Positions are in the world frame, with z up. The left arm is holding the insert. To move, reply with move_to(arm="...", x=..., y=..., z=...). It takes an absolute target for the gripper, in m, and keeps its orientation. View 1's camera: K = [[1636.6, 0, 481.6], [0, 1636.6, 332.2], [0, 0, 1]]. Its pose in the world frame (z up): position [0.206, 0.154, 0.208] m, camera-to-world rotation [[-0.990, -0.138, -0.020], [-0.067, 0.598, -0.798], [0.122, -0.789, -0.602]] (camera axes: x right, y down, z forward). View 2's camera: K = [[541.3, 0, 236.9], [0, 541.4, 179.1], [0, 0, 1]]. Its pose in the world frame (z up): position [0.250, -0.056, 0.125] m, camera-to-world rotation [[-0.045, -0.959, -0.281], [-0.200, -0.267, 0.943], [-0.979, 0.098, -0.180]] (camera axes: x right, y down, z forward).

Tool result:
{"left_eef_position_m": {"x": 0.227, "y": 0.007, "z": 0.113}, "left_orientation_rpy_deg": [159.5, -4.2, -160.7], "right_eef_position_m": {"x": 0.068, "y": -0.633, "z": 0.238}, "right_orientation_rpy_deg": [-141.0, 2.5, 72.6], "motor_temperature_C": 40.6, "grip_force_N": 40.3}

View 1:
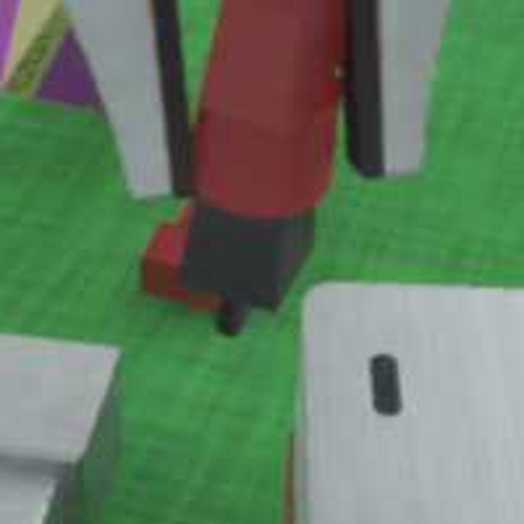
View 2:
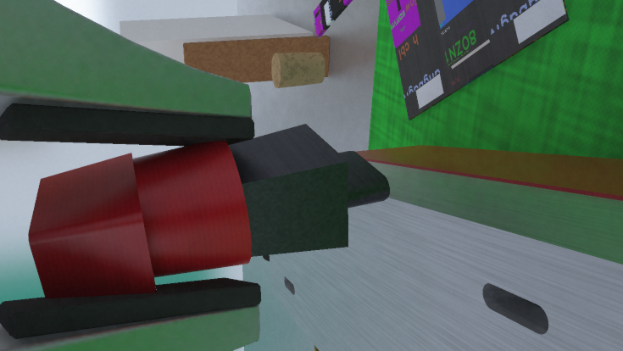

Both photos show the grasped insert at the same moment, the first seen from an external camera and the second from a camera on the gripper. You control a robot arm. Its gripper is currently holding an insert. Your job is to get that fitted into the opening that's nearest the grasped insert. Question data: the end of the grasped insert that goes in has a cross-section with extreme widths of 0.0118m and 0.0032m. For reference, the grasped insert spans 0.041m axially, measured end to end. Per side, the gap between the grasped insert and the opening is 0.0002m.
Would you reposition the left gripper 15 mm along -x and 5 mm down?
move_to(arm="left", x=0.212, y=0.007, z=0.108)
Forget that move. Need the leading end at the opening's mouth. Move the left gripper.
move_to(arm="left", x=0.210, y=-0.003, z=0.097)
